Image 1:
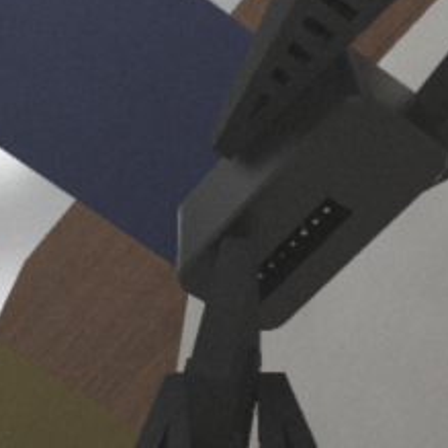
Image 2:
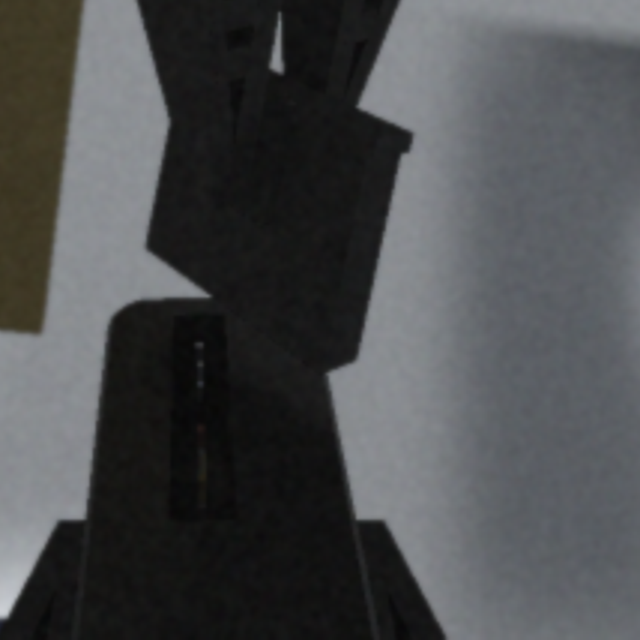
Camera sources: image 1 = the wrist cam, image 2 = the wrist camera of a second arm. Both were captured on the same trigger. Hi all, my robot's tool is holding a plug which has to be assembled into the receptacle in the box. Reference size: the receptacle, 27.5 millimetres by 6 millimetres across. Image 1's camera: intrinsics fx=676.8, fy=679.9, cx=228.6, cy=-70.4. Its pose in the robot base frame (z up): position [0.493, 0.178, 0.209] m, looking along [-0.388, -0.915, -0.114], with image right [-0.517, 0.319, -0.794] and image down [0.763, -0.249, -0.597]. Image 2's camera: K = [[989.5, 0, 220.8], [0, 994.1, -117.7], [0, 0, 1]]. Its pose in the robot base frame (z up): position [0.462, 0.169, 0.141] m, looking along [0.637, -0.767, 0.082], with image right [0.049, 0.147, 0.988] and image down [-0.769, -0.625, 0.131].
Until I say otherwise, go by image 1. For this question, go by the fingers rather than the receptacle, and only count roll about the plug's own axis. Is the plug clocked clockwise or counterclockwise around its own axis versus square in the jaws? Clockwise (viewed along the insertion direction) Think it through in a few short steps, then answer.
Across its leading end, its midline runs from (227,298) to (259,303)
Square in the fingers, that would run from (227,298) to (259,304)
So it's rolled about 2° counterclockwise
=> Counterclockwise
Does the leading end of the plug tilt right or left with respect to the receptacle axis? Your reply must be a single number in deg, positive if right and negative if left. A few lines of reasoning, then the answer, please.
Leading end at (243,301)
20 mm back along its center line: (217,423)
If it were straight, that would be at (254,426)
The difference has a component of 35.8 px left
At about 7.22 px/mm, that's 35.8 / 7.22 = 5.0 mm
Its tail end leans asin(5.0 / 20) = 14° that way, so its leading end points right
=> 14
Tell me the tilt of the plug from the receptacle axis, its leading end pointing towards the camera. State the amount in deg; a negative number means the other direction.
-2
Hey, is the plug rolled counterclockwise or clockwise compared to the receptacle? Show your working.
Across its leading end, its midline runs from (227,298) to (259,303)
Matched to the receptacle, that would run from (230,291) to (256,311)
So it's rolled about 41° counterclockwise
=> Counterclockwise
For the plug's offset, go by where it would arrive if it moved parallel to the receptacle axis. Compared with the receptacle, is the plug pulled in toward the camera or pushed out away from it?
Pushed out
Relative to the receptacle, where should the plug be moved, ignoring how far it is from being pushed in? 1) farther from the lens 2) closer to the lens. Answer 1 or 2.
2
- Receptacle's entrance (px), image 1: (288,256)
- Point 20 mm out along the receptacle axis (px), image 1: (307,367)
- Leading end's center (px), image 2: (242,302)
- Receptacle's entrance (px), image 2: (201,403)
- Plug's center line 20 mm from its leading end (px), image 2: (279,121)
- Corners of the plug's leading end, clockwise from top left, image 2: (144,250), (179,242), (356,363), (320,378)
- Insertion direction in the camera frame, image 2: [0.00, 0.97, 0.23]
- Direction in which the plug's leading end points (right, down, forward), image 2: [-0.19, 0.98, 0.07]
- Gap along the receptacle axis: 5.8 mm
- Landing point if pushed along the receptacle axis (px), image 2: (242,350)
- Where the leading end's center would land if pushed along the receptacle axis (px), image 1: (240,272)
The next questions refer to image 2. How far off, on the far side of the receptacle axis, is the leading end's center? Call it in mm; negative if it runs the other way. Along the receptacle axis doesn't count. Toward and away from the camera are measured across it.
7.7
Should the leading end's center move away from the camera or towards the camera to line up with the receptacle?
Towards
